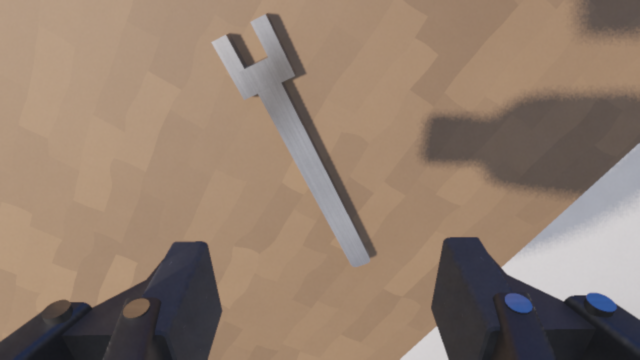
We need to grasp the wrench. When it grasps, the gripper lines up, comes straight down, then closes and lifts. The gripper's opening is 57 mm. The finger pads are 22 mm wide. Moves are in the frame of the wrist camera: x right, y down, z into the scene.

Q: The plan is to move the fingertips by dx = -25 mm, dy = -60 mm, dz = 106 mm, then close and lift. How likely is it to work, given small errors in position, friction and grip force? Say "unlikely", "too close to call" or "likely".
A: unlikely

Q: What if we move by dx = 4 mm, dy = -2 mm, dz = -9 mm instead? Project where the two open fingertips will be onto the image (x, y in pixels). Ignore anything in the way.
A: (222, 280) and (465, 276)

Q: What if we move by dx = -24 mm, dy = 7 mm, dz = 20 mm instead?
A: (160, 283) and (340, 280)

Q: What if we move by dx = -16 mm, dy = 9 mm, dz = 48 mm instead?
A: (211, 266) and (355, 264)

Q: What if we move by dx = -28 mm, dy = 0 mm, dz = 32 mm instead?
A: (162, 252) and (324, 249)

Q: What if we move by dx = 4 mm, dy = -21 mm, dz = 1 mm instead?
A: (230, 195) and (448, 192)

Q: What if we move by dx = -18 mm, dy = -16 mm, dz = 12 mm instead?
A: (166, 214) and (360, 210)

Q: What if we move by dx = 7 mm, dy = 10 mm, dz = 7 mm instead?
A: (248, 307) and (452, 304)

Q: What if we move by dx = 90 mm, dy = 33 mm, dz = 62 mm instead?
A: (464, 314) and (595, 312)
